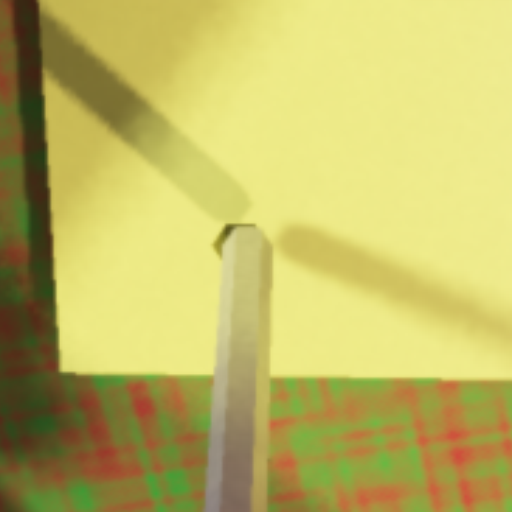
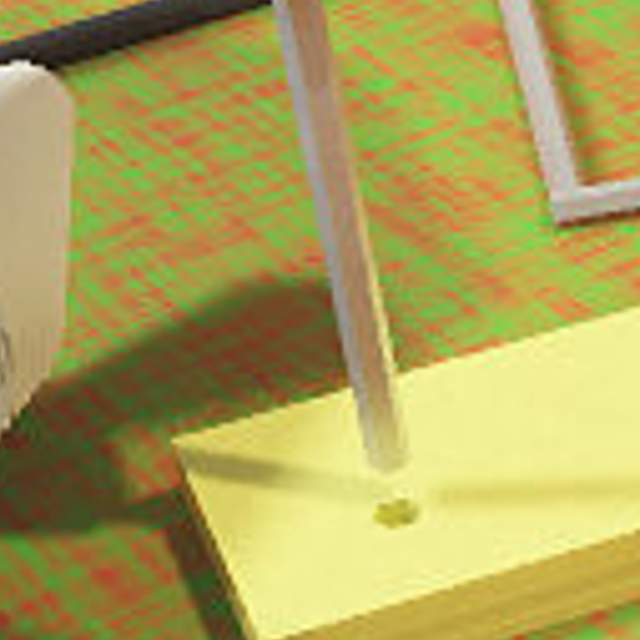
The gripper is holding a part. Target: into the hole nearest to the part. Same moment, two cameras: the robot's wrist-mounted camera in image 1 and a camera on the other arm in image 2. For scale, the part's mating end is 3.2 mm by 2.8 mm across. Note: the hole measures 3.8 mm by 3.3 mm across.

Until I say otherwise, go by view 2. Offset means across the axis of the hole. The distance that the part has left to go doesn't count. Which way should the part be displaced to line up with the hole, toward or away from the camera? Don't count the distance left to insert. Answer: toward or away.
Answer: toward
